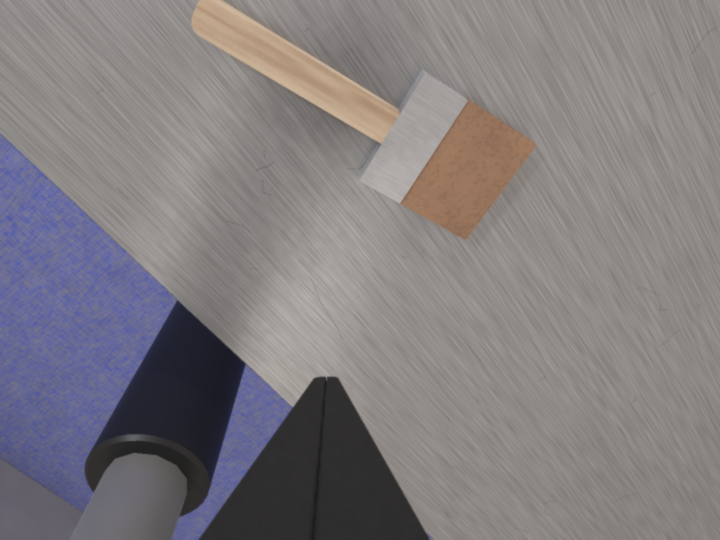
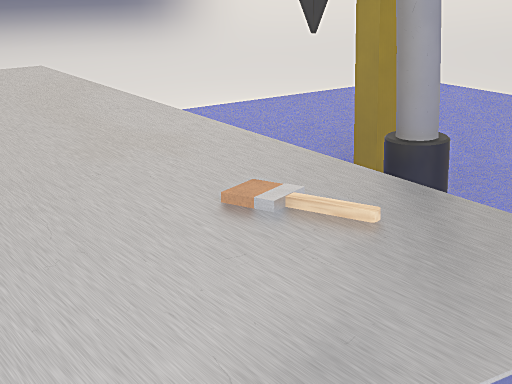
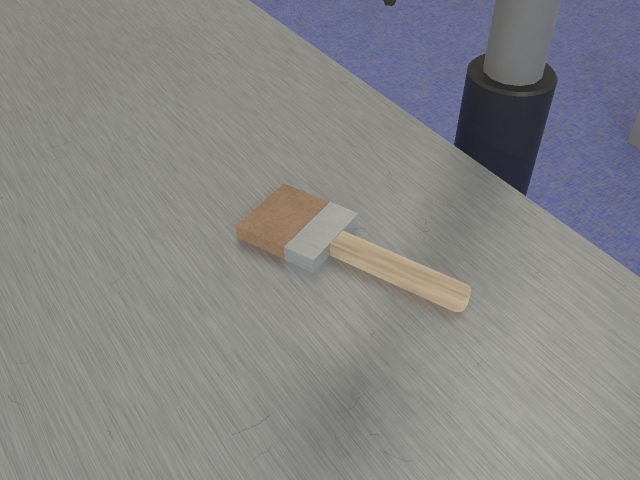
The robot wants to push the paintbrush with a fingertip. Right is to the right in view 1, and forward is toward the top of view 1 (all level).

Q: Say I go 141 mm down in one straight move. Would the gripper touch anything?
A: No.
